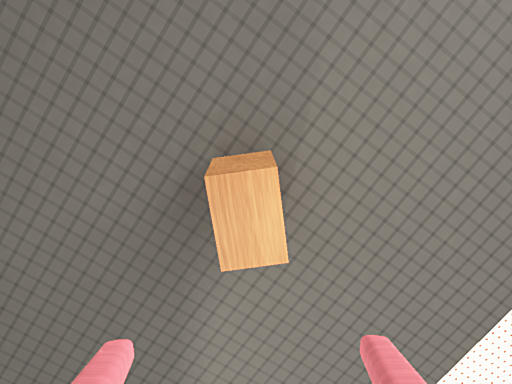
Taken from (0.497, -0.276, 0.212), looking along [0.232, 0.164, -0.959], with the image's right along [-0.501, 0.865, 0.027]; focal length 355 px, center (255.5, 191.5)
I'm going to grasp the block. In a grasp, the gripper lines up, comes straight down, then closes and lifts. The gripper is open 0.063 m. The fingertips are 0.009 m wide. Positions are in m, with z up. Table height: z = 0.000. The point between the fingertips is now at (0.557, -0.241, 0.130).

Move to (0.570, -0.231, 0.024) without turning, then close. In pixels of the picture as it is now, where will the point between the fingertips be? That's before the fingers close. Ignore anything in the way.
(250, 242)

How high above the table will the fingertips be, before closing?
0.024 m

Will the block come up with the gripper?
Yes.

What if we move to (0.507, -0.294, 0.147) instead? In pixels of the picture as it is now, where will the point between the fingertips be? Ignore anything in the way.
(129, 83)
